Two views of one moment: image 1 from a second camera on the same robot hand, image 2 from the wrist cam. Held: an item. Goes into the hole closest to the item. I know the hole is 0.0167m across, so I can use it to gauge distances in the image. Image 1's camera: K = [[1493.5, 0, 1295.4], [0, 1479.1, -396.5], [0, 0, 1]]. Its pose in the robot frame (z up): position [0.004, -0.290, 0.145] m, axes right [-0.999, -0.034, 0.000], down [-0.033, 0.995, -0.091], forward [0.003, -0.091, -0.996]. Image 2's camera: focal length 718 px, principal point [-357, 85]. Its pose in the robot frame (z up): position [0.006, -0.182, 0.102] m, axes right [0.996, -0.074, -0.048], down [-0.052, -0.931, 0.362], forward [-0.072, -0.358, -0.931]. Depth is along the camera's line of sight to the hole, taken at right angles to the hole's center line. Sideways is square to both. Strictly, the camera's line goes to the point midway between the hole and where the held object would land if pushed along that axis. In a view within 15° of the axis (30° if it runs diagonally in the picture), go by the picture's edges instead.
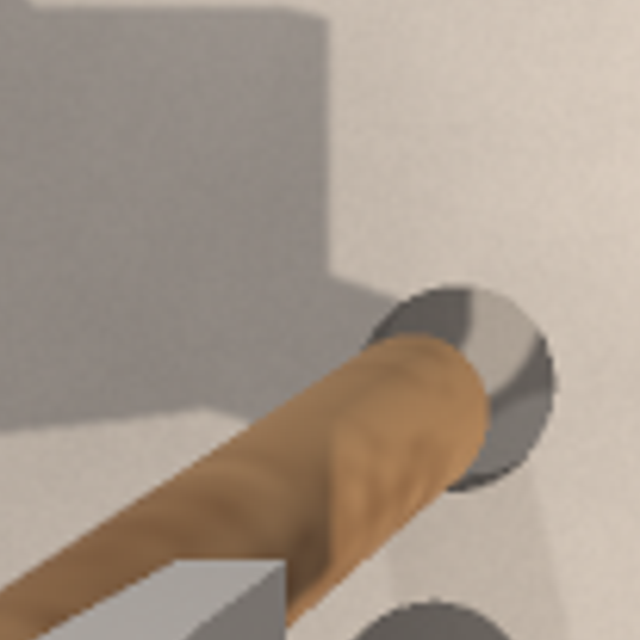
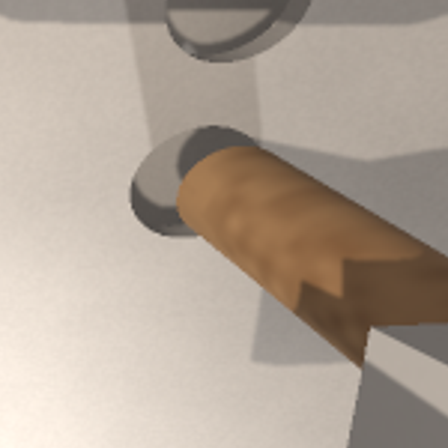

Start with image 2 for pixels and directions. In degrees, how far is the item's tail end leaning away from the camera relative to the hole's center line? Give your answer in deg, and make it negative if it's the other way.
0
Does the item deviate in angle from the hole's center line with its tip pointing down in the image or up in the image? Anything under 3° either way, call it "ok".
ok
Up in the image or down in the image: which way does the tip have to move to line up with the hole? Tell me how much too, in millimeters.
Down, 1.6 mm
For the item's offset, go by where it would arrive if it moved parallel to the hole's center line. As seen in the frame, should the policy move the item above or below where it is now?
Below
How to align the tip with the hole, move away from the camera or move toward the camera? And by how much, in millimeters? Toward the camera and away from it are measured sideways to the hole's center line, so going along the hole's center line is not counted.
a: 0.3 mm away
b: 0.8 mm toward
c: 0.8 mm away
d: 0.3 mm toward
b
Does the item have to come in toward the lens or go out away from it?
in
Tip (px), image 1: [408, 416]
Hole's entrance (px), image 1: [454, 388]
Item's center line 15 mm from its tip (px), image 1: [282, 512]
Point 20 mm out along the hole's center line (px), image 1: [293, 512]
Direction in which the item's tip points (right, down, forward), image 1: [0.00, 0.09, 1.00]
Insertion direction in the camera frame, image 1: [0.00, 0.09, 1.00]
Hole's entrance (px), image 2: [197, 183]
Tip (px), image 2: [231, 191]
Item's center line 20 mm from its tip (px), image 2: [372, 291]
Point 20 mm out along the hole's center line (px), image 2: [323, 276]
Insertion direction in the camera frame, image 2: [0.05, -0.36, 0.93]
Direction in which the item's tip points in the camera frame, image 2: [0.05, -0.36, 0.93]
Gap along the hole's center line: 3.6 mm
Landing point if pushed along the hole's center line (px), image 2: [211, 177]
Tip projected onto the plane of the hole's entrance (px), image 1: [433, 397]
